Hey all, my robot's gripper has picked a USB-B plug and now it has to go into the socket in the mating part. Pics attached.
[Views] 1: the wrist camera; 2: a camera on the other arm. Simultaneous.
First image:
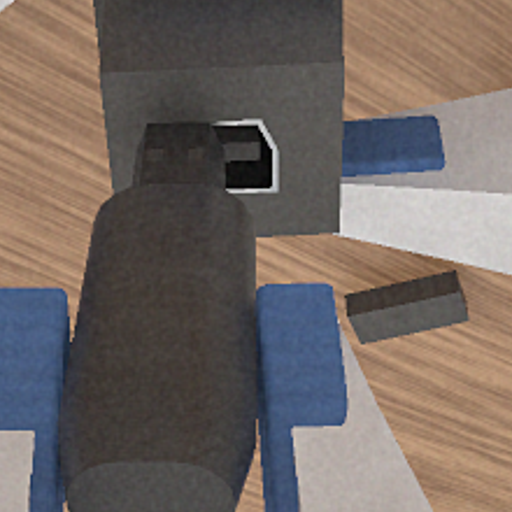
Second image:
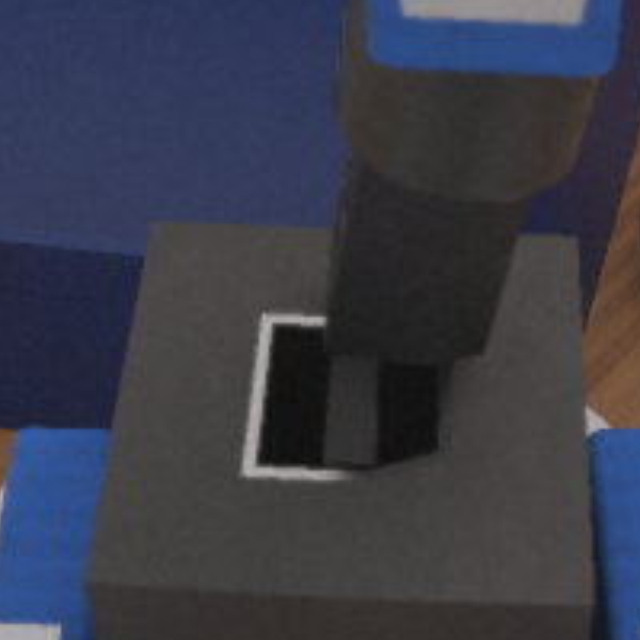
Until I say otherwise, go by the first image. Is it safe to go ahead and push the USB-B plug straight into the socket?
No. Swing the USB-B plug's back end 2 degrees to the right and 9 degrees further from the camera, pivoting on its leading end. Shift the USB-B plug 4 mm to the right and 2 mm further from the camera. Then slide it straight in.
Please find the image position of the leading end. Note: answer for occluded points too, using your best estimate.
(180, 155)
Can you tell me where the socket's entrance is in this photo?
(225, 158)
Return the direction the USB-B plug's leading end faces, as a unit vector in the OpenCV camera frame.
[0.07, -0.42, 0.90]
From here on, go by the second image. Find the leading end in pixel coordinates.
(404, 304)
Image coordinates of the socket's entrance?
(351, 396)
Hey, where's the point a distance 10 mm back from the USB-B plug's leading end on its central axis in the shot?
(445, 138)
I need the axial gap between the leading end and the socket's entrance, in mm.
2 mm
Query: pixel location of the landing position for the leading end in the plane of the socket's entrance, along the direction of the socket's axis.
(403, 332)
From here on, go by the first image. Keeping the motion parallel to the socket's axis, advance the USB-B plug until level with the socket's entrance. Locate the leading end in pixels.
(180, 142)
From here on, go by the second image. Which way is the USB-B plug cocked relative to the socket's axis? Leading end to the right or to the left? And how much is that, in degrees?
left, 9 degrees
